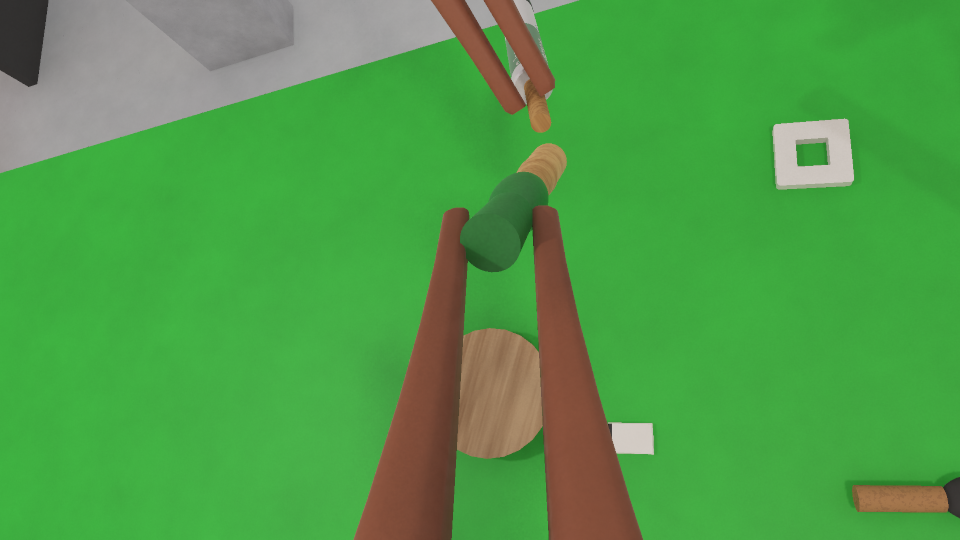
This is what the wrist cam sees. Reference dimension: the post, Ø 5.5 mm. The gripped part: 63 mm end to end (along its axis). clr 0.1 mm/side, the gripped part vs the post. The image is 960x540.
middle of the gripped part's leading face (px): (549, 160)
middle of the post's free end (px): (541, 123)
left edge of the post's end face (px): (531, 125)
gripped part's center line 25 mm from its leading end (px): (530, 186)
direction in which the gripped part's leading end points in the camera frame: [0.27, -0.40, 0.88]
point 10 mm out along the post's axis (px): (544, 140)
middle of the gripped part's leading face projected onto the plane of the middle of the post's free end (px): (548, 157)
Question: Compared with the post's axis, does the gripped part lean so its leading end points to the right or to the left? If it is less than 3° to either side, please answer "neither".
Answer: right
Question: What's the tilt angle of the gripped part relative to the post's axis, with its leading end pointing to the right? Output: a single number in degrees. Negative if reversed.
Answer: +13
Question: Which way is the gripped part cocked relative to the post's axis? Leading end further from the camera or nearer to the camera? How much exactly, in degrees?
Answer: 17° further
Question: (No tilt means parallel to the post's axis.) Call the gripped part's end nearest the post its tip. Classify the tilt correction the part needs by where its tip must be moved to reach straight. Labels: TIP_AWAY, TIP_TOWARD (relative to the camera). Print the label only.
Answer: TIP_TOWARD
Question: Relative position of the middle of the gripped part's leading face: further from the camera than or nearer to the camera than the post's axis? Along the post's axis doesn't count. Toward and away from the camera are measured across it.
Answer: further
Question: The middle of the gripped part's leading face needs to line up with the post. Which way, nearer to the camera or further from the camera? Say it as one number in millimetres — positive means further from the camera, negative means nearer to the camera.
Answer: -10.6
